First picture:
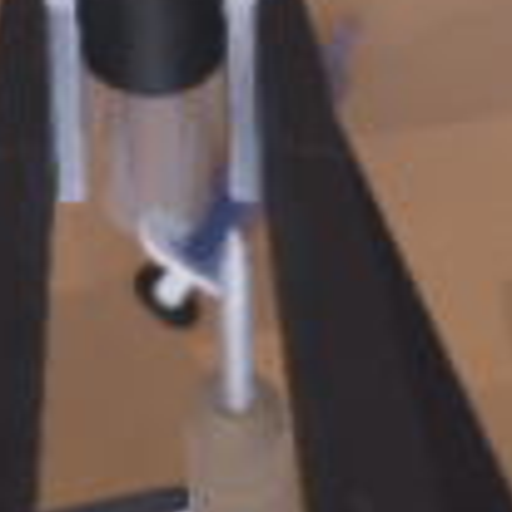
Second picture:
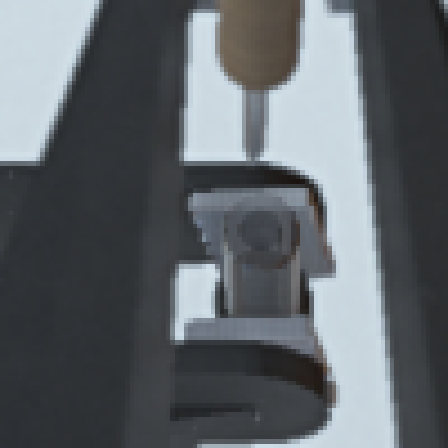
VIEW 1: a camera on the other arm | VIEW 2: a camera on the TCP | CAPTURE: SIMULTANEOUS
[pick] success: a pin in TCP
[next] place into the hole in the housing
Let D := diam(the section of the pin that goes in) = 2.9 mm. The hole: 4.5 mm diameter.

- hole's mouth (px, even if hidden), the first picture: (158, 204)
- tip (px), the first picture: (234, 228)
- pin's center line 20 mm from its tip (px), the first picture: (235, 391)
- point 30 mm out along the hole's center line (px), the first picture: (167, 457)
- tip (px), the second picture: (252, 164)
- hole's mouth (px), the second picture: (260, 229)
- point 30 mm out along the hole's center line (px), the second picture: (255, 77)
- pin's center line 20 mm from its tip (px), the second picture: (257, 65)
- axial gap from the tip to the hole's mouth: 1.7 mm
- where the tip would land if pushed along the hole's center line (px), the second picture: (253, 171)
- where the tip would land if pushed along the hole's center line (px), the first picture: (234, 212)

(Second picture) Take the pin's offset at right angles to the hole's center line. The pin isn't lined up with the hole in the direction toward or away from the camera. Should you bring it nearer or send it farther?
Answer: Nearer

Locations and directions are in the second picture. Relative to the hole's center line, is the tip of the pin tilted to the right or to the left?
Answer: left

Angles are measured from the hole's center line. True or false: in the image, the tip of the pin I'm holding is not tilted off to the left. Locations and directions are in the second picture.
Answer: False

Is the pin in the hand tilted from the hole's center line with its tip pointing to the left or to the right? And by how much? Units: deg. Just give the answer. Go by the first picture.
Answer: 0.1° right
